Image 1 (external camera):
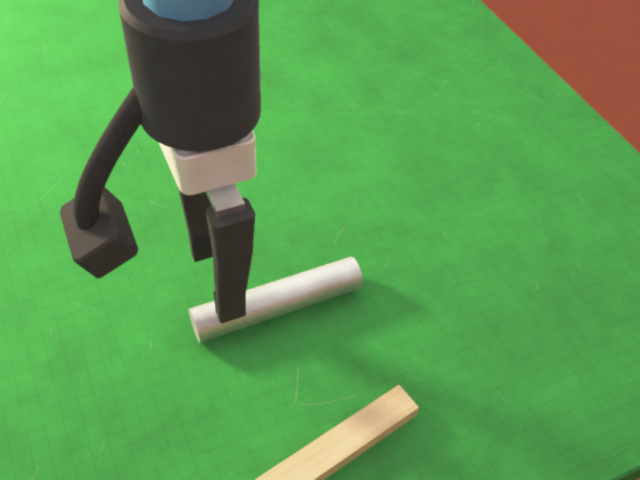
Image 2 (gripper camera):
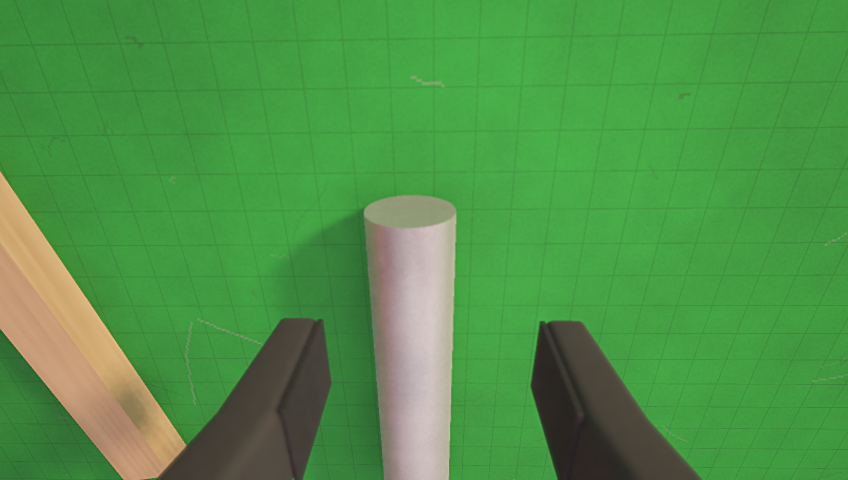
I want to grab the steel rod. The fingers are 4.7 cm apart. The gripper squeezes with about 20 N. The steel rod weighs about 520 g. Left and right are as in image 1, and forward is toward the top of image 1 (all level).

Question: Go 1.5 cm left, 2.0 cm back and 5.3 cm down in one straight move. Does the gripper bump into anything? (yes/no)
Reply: yes
